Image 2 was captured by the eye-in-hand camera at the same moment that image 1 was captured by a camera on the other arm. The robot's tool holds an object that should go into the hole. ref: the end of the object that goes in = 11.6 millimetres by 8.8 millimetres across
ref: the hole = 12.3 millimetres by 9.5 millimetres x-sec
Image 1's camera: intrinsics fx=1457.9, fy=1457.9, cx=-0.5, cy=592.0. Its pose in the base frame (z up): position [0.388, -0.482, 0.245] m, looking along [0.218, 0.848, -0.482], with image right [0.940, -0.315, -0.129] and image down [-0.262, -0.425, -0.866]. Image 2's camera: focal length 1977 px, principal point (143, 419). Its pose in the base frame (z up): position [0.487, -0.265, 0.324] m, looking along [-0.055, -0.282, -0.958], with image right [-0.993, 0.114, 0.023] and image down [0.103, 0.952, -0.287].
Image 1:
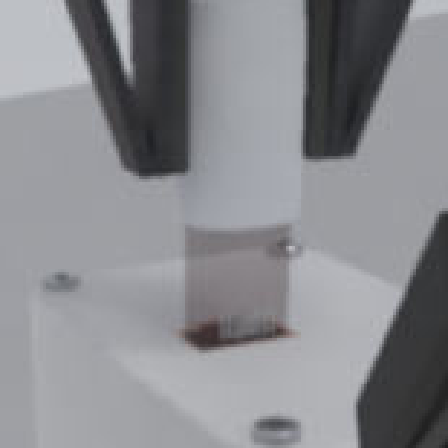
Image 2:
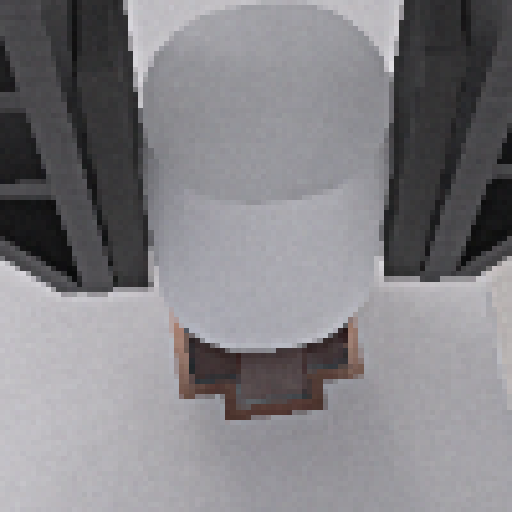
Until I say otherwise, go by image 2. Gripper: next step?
It's lined up and straight, so slide it straight in.
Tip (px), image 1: (235, 332)
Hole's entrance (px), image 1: (235, 333)
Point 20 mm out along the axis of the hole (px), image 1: (238, 179)
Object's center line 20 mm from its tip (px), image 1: (238, 178)
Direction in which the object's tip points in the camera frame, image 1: [0.05, 0.88, 0.46]
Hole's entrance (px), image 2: (264, 331)
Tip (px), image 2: (264, 331)
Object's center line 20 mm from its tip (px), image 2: (265, 237)
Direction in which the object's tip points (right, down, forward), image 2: [0.06, 0.28, 0.96]
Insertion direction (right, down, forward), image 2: [0.06, 0.28, 0.96]
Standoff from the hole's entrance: 0.0002 m
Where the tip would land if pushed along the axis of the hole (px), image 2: (264, 331)
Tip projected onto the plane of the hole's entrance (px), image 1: (235, 333)
